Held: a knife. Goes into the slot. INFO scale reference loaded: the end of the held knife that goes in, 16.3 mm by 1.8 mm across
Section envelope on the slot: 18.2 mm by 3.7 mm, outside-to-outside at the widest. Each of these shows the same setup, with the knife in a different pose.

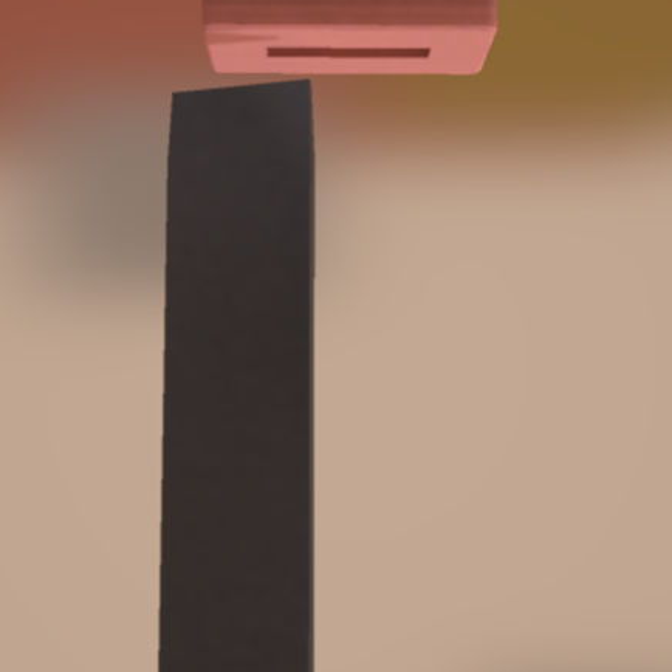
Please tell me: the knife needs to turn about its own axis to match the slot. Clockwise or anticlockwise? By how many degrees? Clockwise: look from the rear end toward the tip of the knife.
clockwise, 16°
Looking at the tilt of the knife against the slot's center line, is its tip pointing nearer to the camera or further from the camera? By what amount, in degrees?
further, 4°
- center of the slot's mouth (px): (348, 52)

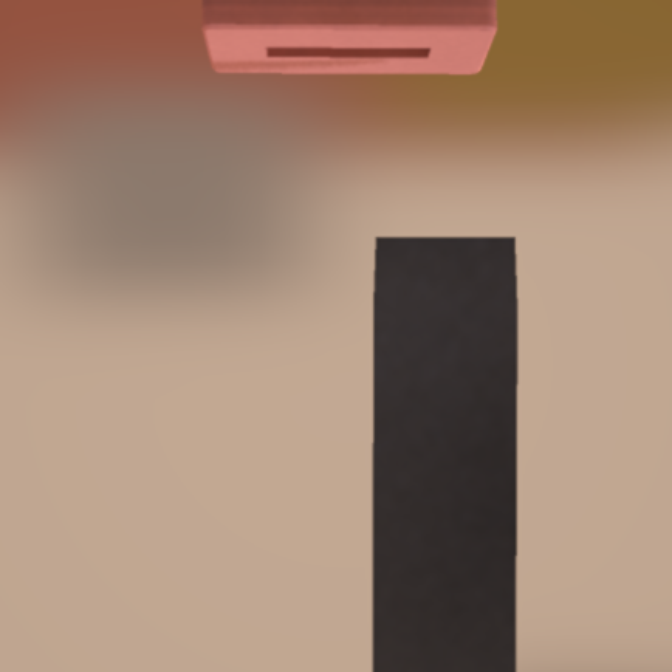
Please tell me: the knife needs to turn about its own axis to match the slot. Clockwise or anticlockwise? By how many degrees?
clockwise, 3°
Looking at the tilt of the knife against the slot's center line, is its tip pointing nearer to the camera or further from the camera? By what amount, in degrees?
nearer, 6°
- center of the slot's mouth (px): (348, 52)
